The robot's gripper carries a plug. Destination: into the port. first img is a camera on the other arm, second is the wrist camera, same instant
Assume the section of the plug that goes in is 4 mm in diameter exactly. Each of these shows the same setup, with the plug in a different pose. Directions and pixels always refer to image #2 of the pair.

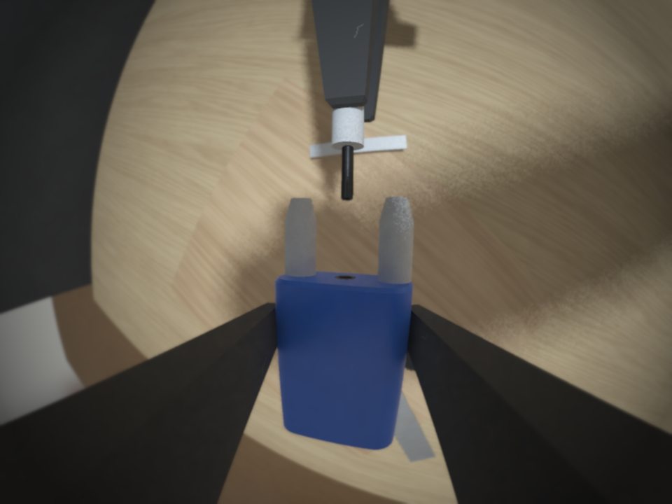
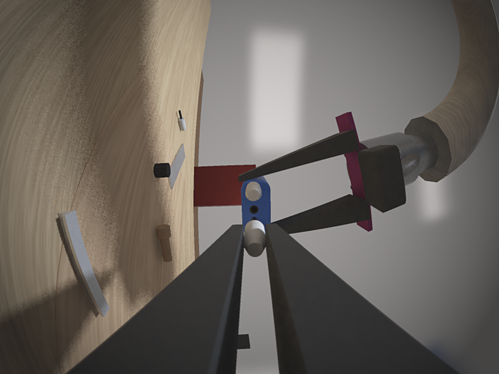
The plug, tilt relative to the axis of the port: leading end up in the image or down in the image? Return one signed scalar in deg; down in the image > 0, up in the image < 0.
0.0
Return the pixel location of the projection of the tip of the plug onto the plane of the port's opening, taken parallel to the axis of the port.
(254, 209)
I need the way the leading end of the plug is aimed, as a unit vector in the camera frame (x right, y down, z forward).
[0.02, -0.14, 0.99]

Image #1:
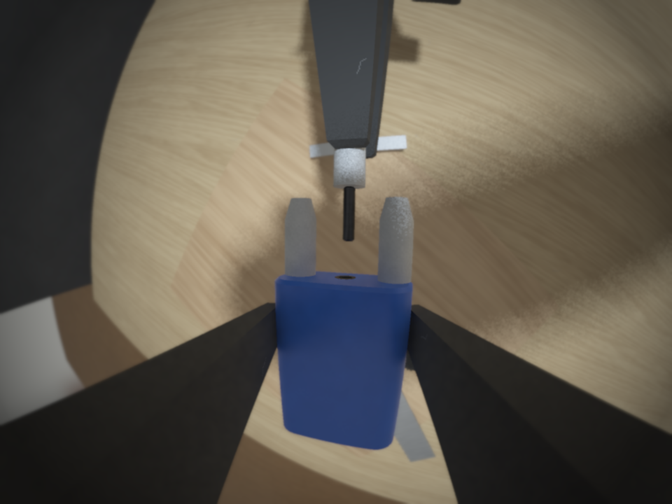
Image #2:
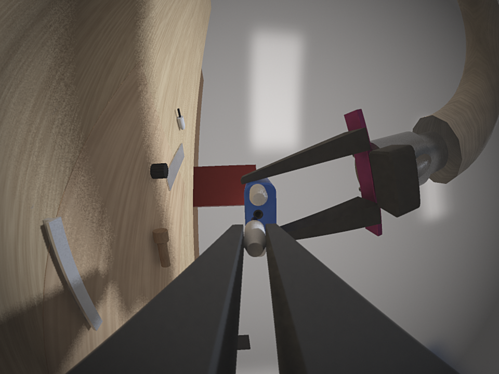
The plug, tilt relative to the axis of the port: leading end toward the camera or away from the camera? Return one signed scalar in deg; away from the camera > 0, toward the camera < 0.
0.0
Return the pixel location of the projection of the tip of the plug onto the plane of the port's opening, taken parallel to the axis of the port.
(254, 214)
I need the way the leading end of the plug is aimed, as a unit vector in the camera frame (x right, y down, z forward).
[0.02, -0.14, 0.99]

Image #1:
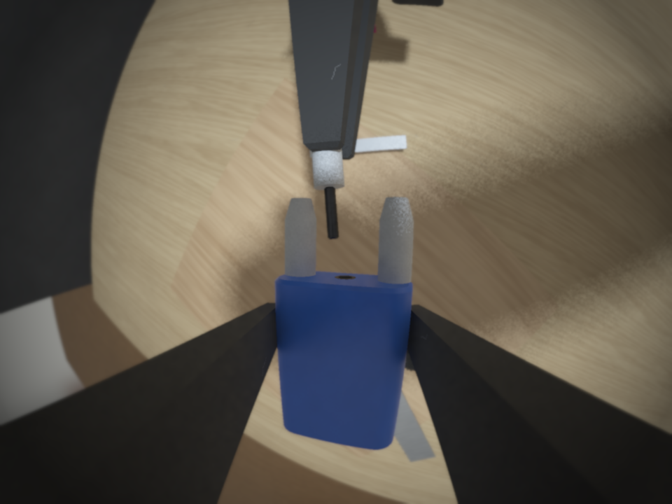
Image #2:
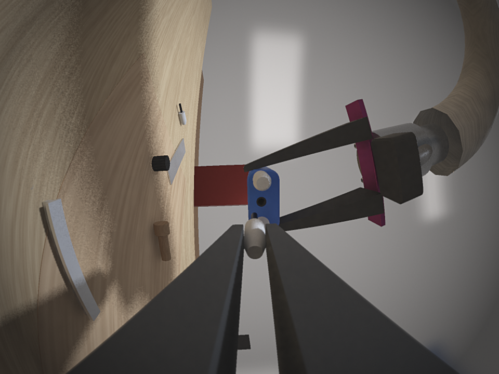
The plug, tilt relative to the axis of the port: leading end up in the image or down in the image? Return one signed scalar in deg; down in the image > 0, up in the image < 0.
-5.8
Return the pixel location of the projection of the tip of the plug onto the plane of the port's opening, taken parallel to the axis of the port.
(254, 210)
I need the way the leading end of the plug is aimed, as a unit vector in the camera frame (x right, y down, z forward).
[0.02, -0.24, 0.97]

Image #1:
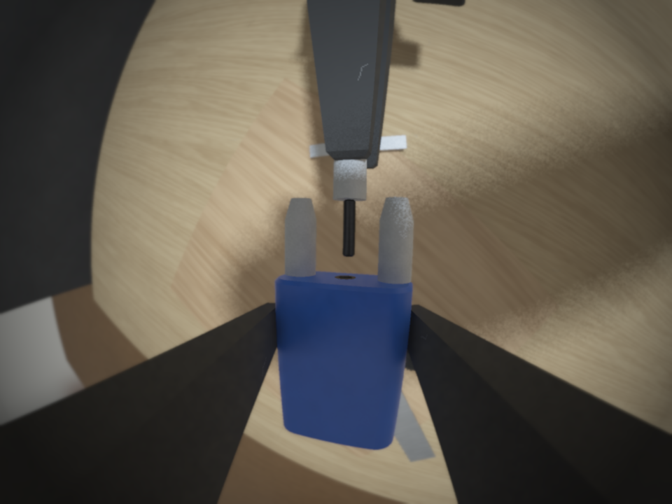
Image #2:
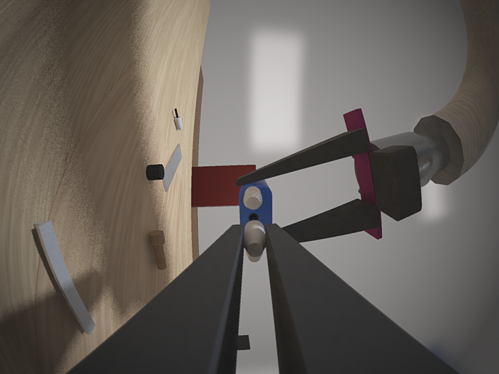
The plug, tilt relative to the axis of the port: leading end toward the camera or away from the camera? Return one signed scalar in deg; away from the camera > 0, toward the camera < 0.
0.0
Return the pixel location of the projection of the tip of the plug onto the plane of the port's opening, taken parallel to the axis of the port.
(254, 216)
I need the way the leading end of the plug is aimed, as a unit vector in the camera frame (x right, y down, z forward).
[0.02, -0.14, 0.99]
